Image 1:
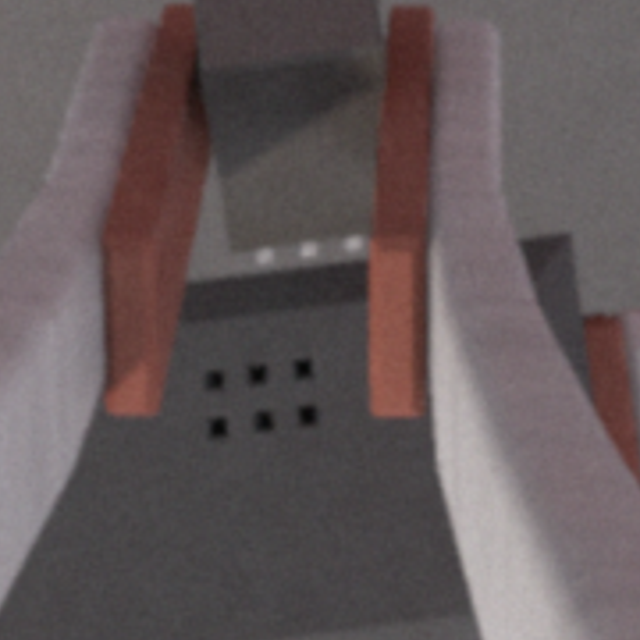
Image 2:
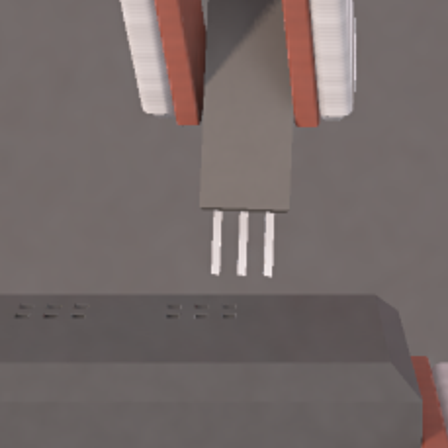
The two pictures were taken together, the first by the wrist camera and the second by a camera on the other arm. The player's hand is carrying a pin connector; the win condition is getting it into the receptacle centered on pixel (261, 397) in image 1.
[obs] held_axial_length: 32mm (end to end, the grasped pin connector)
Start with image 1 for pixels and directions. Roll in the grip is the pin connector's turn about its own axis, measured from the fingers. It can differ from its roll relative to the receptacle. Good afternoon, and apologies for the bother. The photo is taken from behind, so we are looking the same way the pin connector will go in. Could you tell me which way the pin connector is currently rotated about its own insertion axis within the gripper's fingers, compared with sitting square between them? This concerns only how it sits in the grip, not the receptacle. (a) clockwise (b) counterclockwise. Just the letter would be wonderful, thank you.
b

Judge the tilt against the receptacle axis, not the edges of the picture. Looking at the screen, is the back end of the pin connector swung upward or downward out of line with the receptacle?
upward

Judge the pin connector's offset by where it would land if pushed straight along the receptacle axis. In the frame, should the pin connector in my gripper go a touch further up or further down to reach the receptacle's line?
down

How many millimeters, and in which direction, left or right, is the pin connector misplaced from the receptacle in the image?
2 mm, right
